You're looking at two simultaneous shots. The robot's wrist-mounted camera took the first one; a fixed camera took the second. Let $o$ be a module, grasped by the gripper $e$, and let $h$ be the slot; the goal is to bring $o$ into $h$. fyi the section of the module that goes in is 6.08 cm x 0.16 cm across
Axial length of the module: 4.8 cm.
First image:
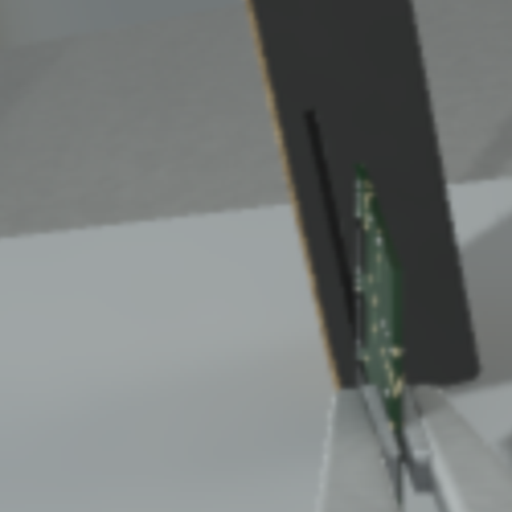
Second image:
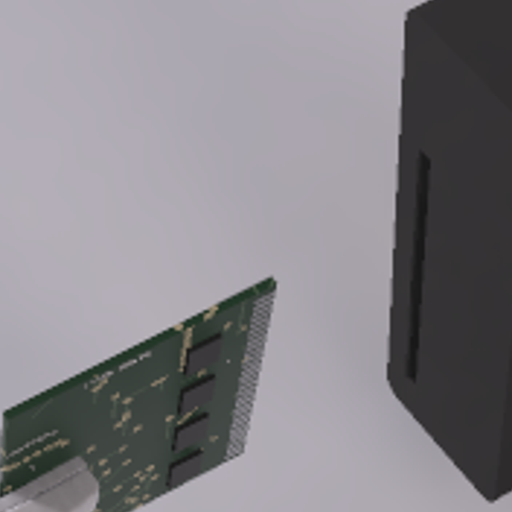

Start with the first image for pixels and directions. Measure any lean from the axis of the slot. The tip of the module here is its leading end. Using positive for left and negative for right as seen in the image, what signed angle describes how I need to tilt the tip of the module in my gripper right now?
2°

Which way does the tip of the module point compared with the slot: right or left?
Right

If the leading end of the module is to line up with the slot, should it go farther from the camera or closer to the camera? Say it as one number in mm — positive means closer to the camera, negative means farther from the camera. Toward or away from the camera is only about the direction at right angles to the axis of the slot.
1.7

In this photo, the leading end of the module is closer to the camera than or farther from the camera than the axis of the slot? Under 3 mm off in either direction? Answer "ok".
ok

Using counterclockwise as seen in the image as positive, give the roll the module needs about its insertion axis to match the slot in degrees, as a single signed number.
10

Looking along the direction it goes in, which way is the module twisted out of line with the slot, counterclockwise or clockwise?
It's twisted 10° clockwise out of line.
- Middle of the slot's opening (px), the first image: (339, 243)
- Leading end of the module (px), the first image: (361, 315)
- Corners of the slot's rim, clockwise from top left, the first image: (305, 114), (316, 111), (370, 364), (360, 366)
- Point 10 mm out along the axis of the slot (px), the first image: (345, 261)
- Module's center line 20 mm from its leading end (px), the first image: (374, 366)
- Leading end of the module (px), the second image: (257, 368)
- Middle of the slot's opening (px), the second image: (417, 274)
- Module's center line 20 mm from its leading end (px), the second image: (153, 422)
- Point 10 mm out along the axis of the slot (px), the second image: (368, 301)
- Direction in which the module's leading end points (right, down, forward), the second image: [0.85, -0.43, 0.31]
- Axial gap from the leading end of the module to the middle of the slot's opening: 32.3 mm
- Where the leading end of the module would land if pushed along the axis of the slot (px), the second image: (416, 280)
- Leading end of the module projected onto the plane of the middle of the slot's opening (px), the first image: (339, 250)
